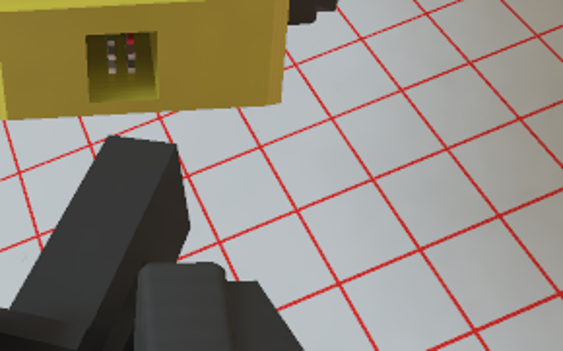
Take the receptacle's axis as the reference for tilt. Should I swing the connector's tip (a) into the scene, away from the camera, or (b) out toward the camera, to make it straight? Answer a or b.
b
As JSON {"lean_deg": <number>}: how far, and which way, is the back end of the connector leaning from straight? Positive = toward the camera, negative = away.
{"lean_deg": 12.3}
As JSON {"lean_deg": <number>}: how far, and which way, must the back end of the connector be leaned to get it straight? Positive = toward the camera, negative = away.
{"lean_deg": -12.3}
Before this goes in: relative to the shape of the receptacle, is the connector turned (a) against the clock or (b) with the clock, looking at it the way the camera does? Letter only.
a
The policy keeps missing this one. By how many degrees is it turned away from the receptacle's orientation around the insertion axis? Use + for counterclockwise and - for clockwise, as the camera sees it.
9.6°
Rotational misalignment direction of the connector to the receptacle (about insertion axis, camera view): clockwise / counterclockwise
counterclockwise
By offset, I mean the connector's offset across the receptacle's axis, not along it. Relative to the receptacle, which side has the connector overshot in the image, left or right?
Right
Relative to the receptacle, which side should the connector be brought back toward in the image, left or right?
Left
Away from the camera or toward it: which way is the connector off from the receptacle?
away
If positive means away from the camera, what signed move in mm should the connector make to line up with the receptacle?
-0.7 mm
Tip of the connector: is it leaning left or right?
Right.
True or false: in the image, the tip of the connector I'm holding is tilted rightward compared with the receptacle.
True
